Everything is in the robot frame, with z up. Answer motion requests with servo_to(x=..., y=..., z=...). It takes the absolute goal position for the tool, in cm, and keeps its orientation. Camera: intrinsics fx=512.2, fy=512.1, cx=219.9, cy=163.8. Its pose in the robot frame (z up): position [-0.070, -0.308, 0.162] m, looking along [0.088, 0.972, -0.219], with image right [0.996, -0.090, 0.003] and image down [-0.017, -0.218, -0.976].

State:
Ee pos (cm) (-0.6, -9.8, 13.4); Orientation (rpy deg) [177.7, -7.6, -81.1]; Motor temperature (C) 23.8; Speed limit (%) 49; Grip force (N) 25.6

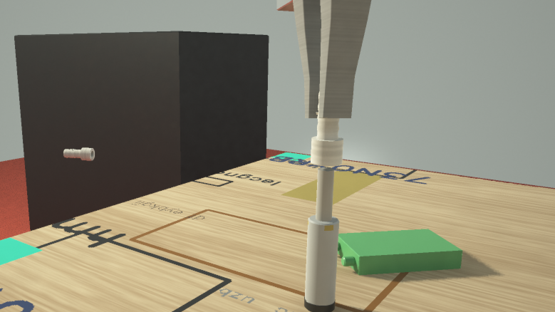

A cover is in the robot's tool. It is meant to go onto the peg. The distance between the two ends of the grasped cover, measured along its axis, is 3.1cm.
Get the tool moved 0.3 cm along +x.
servo_to(x=-0.3, y=-9.8, z=13.4)
